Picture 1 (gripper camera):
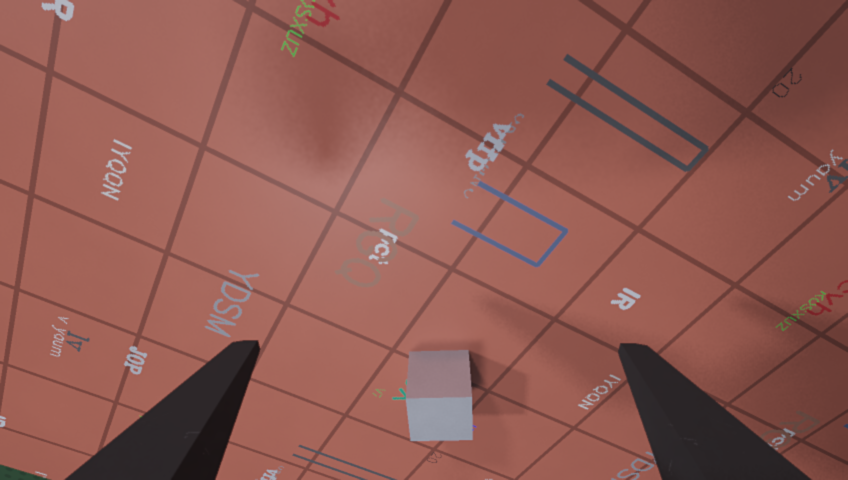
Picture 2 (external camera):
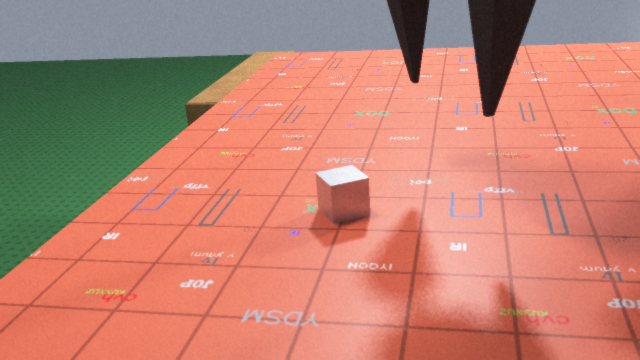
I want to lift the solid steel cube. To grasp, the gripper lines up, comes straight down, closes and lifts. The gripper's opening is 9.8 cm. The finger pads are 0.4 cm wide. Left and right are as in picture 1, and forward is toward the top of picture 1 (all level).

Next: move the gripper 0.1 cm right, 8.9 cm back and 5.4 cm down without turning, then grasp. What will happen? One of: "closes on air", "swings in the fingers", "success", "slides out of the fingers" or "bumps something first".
success

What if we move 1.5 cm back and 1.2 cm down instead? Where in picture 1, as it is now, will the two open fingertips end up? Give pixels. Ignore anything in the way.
(280, 355) and (596, 357)

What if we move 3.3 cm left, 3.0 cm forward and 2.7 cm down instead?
(159, 202) and (496, 202)

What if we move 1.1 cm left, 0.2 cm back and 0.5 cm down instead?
(227, 337) and (572, 340)

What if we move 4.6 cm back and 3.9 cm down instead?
(311, 363) and (562, 365)

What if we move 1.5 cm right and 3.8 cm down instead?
(338, 268) and (628, 269)

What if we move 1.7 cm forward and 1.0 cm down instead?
(260, 274) and (620, 275)

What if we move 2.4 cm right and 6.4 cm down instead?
(372, 231) and (627, 231)
